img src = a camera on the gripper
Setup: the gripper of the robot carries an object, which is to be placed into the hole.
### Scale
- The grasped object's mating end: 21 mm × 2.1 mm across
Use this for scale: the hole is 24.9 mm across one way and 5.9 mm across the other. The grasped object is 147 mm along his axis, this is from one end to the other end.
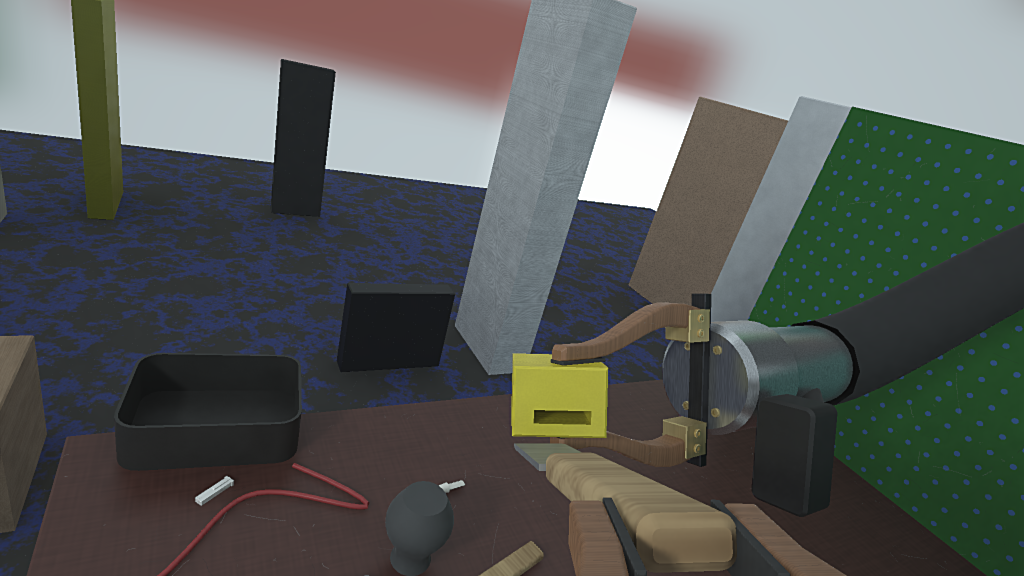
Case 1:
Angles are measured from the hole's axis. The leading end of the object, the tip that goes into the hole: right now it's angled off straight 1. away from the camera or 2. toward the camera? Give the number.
1
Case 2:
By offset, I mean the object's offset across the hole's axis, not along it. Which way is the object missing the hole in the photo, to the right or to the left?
It's missing it to the left.
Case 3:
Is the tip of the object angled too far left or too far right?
Too far left
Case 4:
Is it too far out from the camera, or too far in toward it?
Too far out from the camera, 8.0 mm.
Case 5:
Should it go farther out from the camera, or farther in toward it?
Farther in toward the camera, 8.0 mm.
